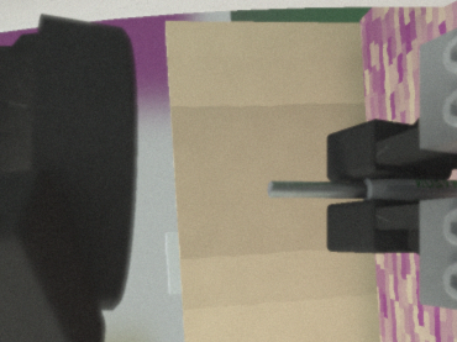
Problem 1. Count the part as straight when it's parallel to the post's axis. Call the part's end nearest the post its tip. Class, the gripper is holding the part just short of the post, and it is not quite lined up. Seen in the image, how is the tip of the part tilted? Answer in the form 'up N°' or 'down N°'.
down 3°
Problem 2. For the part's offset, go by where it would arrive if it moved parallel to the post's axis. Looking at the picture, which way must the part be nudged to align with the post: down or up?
Down
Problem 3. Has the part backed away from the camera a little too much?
No
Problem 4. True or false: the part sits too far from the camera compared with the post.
False
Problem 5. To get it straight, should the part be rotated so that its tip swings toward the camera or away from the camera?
Toward the camera
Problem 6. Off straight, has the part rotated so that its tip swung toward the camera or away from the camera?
Away from the camera
